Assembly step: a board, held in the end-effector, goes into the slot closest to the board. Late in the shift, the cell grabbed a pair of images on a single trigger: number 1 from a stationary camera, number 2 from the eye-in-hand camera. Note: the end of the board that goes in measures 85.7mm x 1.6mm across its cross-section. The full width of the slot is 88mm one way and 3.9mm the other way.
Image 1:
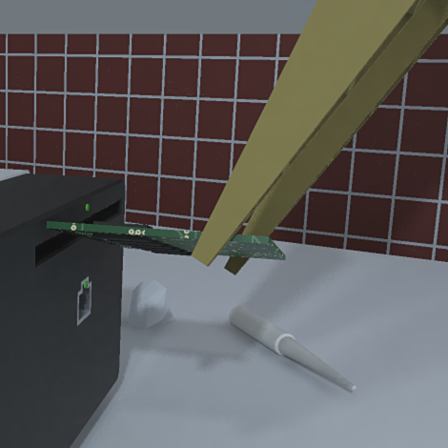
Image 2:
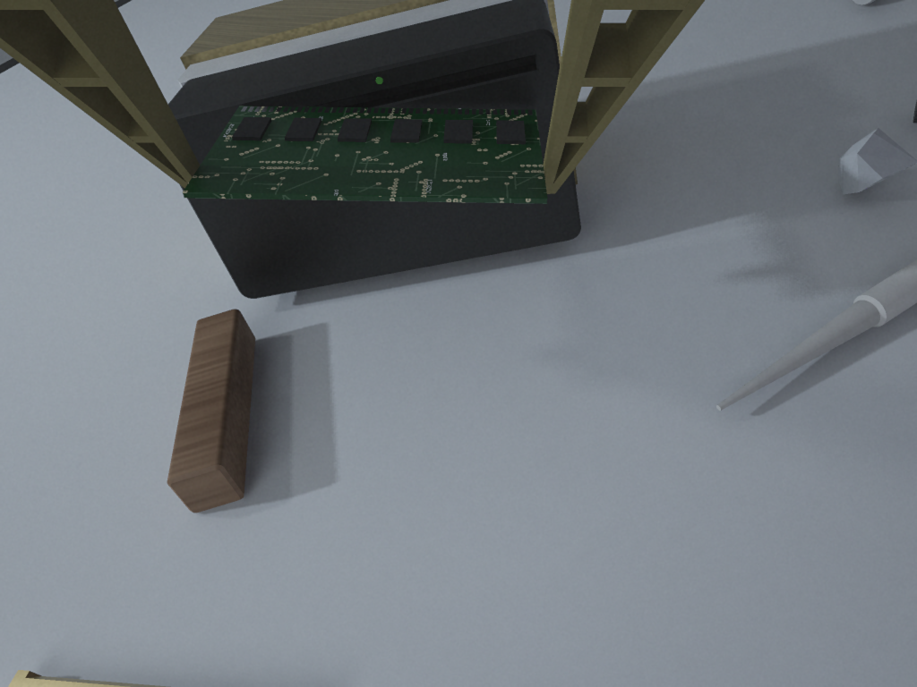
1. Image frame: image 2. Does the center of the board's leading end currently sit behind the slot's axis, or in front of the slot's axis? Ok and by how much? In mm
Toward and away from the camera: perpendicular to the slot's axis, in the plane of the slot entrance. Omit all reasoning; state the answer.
Behind, 2.4 mm
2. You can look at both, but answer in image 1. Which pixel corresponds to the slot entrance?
x=86, y=226
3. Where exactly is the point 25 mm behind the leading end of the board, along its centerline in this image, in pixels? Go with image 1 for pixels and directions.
x=183, y=243
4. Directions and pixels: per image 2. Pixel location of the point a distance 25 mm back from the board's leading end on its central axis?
x=376, y=149
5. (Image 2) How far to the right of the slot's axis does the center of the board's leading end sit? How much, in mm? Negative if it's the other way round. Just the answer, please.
1.3
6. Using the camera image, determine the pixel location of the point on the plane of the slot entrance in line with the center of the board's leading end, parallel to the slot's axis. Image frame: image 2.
x=387, y=107
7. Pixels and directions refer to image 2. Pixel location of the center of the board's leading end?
x=387, y=110
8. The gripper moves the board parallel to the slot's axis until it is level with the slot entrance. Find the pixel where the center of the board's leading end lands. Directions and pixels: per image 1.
x=85, y=236
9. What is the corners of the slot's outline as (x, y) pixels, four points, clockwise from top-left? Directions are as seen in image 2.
x=241, y=124, x=535, y=56, x=537, y=70, x=247, y=136
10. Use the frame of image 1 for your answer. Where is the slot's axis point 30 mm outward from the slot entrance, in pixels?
x=194, y=234
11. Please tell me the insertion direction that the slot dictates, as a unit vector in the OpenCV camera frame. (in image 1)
[-0.97, -0.08, 0.21]
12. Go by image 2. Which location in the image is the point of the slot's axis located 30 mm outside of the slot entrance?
x=374, y=144
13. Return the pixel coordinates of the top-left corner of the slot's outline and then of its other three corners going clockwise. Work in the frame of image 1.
x=36, y=247, x=121, y=200, x=121, y=212, x=36, y=264
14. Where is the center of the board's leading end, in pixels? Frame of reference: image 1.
x=93, y=237
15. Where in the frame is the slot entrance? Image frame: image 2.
x=385, y=98
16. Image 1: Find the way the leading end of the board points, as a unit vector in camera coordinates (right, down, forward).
[-0.97, -0.08, 0.23]
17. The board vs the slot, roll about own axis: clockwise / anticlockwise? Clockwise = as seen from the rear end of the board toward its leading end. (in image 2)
Clockwise
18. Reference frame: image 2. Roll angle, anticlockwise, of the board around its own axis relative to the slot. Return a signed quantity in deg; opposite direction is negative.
-13
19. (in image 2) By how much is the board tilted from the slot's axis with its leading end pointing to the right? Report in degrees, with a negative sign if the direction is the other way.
1
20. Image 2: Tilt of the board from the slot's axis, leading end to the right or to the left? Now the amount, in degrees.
Right, 1 degree
